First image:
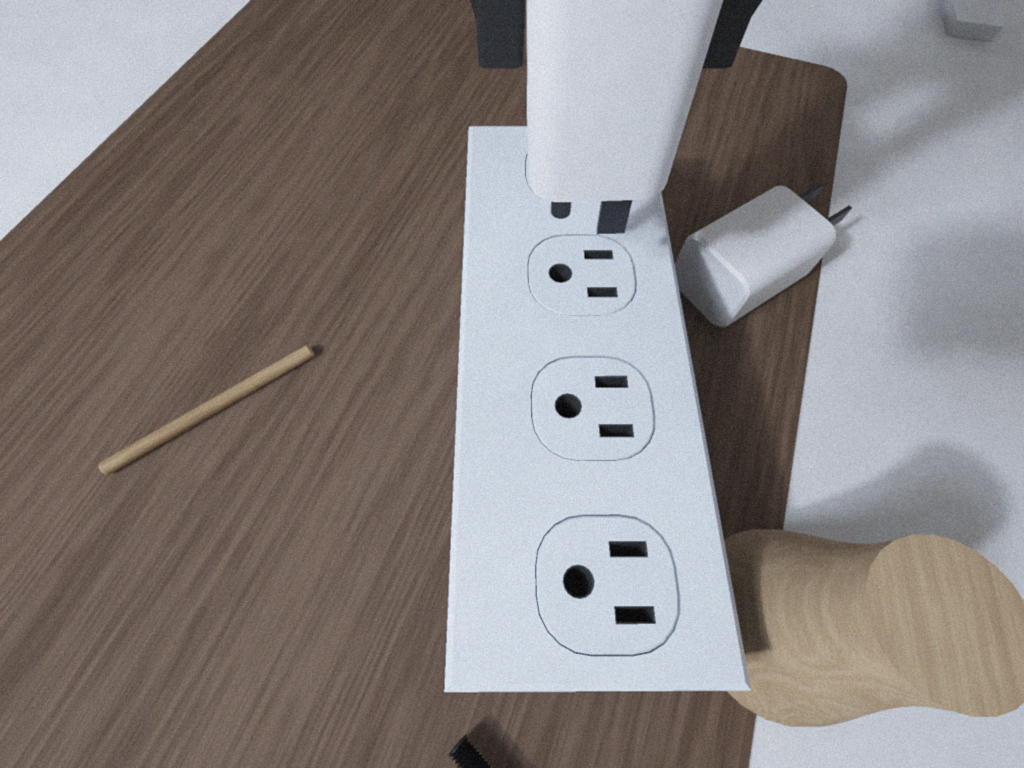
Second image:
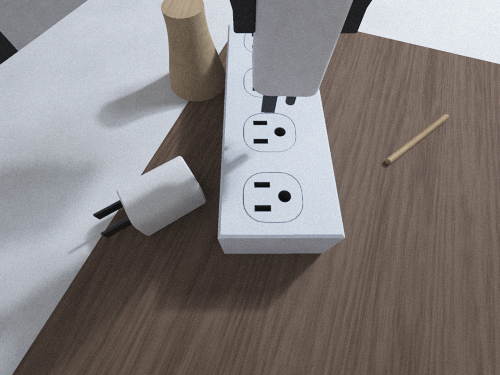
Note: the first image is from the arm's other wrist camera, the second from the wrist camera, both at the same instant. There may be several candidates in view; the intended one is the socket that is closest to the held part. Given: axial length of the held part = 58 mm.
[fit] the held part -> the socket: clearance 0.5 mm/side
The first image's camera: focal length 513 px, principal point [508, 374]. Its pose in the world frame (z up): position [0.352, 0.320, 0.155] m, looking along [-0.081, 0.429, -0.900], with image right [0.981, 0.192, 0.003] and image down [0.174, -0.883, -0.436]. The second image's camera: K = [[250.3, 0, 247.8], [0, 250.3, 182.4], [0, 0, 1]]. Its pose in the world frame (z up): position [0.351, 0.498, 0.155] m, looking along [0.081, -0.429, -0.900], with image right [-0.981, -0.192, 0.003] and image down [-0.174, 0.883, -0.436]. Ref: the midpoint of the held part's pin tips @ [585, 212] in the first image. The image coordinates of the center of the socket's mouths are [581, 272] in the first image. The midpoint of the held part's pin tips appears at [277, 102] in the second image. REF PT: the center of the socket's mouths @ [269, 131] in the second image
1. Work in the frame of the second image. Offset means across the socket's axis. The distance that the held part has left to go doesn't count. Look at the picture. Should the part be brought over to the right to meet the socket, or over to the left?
left
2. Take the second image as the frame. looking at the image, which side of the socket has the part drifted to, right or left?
right
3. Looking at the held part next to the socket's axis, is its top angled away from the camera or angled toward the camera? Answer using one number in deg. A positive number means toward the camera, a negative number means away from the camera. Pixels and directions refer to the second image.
0
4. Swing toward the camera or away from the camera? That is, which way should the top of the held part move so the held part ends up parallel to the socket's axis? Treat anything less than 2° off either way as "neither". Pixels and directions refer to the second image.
neither
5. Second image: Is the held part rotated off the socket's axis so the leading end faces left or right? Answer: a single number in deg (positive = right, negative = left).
-2
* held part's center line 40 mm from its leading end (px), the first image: [609, 36]
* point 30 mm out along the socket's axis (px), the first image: [599, 190]
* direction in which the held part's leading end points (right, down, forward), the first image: [0.04, 0.43, 0.90]
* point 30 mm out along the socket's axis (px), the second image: [274, 91]
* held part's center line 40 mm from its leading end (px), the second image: [295, 16]
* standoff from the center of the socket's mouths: 23.2 mm
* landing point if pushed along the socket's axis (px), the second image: [273, 131]
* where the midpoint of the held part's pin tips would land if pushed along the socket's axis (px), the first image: [574, 272]
